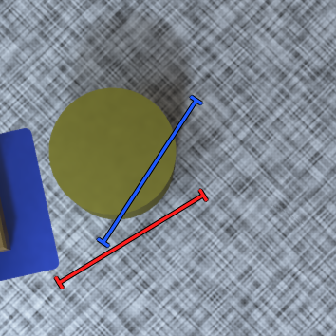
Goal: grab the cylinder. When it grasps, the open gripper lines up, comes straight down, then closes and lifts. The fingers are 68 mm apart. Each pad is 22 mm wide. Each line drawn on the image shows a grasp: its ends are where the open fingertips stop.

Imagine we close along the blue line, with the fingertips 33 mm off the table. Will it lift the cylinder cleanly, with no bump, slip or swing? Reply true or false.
true
